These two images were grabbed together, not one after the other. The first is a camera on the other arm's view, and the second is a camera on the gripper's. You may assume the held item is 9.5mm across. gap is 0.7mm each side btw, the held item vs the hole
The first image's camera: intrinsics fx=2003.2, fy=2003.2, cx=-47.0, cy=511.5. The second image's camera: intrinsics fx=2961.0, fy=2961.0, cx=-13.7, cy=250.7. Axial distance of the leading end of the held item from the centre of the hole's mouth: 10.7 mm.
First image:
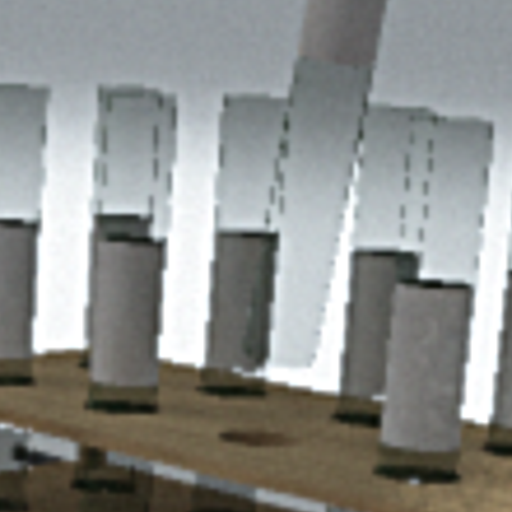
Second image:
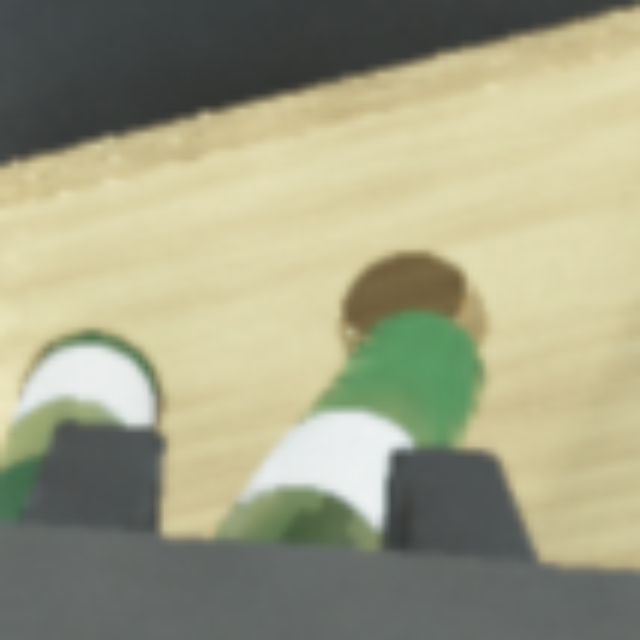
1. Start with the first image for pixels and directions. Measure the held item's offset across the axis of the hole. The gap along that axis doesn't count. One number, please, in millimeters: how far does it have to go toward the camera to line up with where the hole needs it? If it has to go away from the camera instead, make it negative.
+1.2 mm
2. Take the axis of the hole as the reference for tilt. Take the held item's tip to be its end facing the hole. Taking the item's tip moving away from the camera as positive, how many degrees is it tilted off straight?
6.8°
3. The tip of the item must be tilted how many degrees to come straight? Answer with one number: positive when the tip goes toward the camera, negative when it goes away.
+6.8°
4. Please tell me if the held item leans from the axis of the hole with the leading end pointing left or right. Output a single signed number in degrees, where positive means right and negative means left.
-5.7
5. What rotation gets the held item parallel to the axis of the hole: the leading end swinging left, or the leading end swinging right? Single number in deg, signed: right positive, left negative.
5.7
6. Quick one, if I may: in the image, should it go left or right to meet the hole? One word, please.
left
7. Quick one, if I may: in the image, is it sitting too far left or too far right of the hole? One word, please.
right
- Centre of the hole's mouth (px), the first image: [259, 438]
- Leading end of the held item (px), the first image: [278, 358]
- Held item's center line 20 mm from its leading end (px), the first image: [306, 210]
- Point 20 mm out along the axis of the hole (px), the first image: [272, 288]
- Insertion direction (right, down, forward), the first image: [-0.05, 0.97, 0.24]
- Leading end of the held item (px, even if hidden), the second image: [419, 374]
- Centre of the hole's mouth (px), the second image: [412, 323]
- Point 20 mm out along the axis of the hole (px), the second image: [427, 370]
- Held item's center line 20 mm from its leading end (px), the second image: [386, 429]
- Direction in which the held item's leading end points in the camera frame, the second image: [0.25, -0.14, 0.96]
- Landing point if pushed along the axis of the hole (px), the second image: [411, 349]
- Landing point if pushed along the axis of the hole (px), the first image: [271, 437]
